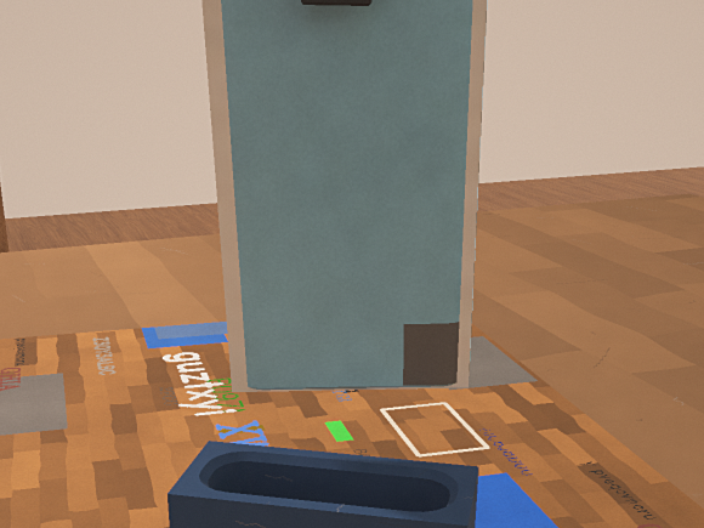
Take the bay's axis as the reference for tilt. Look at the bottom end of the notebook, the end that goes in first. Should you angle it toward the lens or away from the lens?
toward

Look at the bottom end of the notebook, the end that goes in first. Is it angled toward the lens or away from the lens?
away

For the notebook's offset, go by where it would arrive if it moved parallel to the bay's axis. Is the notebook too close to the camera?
No.

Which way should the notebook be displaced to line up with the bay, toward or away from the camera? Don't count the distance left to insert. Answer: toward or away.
toward

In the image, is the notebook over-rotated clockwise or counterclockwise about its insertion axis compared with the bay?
counterclockwise

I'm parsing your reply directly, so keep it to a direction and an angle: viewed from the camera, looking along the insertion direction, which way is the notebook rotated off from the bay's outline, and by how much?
counterclockwise 12°

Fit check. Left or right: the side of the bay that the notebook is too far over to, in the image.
Right
